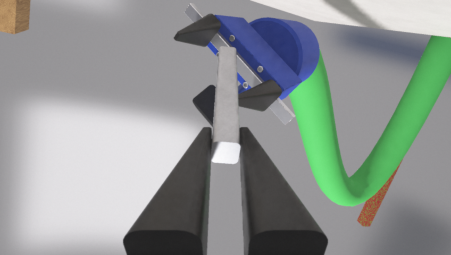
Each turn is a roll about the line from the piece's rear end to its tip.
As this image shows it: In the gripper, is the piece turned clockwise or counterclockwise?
Clockwise
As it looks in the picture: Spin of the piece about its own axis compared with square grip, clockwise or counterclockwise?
Clockwise
